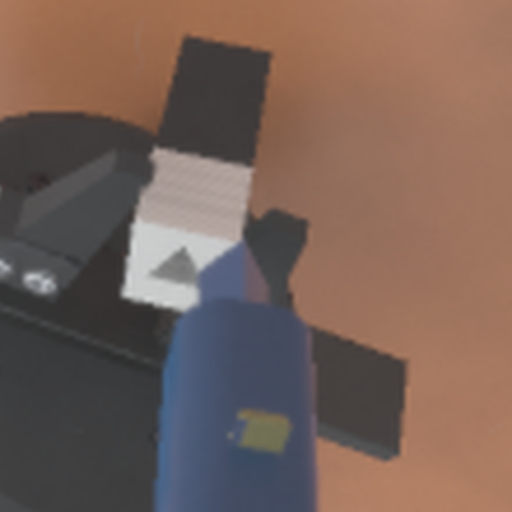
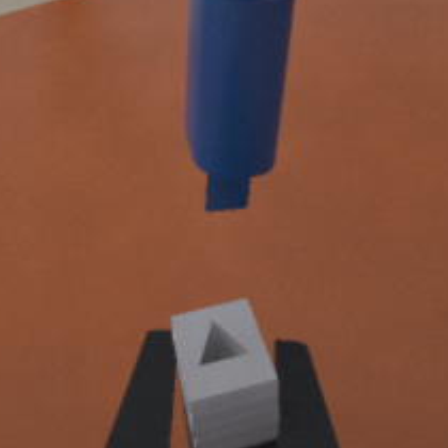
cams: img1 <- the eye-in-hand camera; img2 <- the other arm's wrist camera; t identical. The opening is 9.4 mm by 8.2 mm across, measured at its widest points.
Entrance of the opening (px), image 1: (179, 270)
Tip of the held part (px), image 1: (236, 260)
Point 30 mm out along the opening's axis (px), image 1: (142, 442)
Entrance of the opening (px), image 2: (220, 345)
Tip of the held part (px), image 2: (223, 202)
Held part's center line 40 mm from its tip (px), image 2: (237, 22)
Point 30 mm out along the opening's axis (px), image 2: (208, 215)
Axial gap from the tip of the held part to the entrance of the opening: 14 mm
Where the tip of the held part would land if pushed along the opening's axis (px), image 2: (227, 255)
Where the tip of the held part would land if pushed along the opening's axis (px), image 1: (249, 185)
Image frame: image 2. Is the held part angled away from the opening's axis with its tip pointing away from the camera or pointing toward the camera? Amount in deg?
Away, 0.5°
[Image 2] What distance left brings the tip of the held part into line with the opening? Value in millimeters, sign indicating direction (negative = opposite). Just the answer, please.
3
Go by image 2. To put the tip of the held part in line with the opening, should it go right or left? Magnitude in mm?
Left, 3 mm
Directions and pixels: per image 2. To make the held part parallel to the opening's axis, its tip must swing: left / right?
Right
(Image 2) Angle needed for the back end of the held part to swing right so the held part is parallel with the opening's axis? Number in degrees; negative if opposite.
-7.1
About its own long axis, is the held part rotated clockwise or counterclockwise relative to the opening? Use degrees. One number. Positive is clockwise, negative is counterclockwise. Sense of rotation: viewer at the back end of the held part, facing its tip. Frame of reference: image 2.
2.7
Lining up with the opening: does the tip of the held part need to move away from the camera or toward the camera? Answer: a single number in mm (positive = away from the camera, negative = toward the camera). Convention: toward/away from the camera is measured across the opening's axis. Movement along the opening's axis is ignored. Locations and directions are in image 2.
-21
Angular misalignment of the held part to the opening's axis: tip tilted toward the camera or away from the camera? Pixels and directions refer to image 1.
Toward
